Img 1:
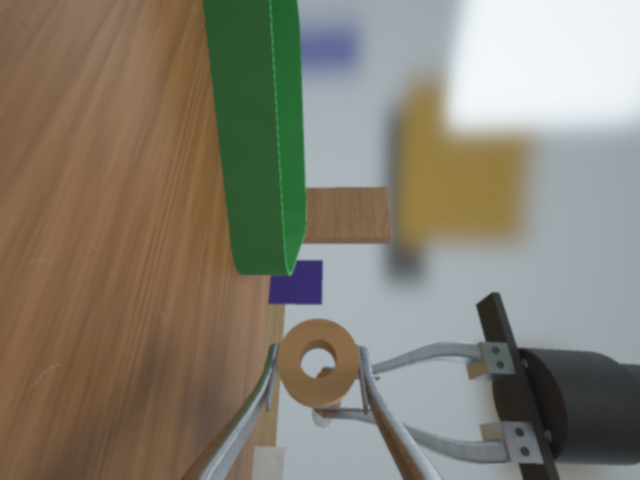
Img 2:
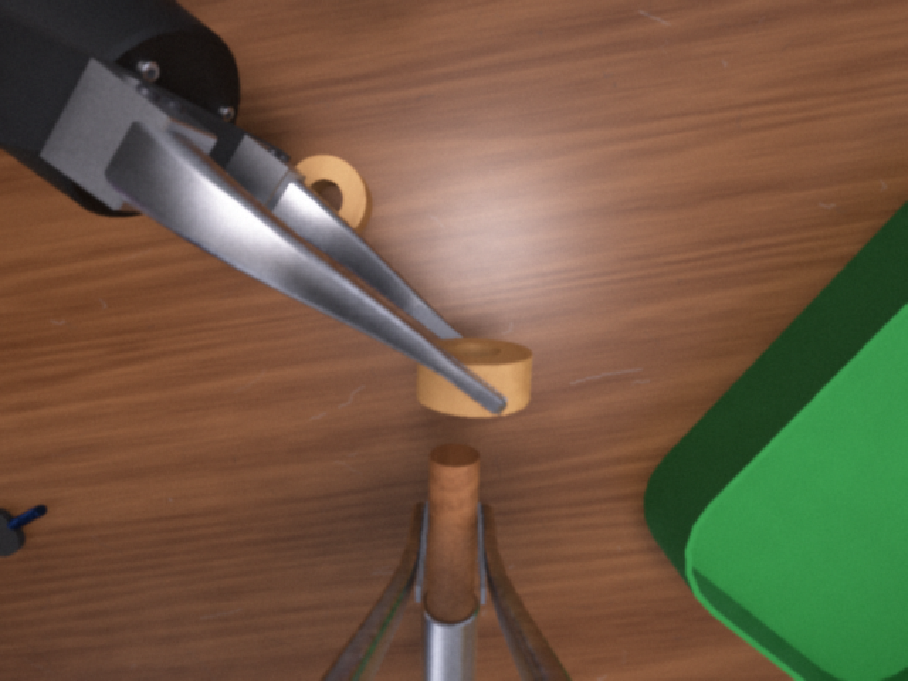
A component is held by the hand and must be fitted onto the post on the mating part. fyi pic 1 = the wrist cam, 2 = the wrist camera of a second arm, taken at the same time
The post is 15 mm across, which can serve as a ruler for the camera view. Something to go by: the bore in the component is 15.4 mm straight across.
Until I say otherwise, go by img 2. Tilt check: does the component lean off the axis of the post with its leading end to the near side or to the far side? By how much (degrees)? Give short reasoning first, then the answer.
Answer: If it were straight, the component would be seen about 70° from end-on
It's seen about 70° from end-on
Its rear end leans 70 - 70 = 0°
So: 0°
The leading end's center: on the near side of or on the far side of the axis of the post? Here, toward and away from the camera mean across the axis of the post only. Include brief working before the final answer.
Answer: Leading end at (472, 395), post at (454, 454)
Gap along the axis ≈ 16.6 mm
Pushed straight on, it lands at (470, 446)
Its miss has a component of 8.8 px to the far side
Scale that way ≈ 1.52 px/mm
Offset = 8.8 / 1.52 = 5.8 mm
So: far side
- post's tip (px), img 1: (329, 385)
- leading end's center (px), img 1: (318, 366)
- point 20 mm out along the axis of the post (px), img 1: (330, 376)
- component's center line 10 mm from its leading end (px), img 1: (318, 360)
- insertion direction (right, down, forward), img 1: [-0.01, 0.56, 0.83]
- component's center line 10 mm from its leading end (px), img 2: (473, 363)
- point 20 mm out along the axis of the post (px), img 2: (456, 390)
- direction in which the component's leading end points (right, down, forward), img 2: [-0.03, 0.98, 0.22]
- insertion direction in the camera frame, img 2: [-0.03, 0.98, 0.22]
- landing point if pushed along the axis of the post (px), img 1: (317, 373)
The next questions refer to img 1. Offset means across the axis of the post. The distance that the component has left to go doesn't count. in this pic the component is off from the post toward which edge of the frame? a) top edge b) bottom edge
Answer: a
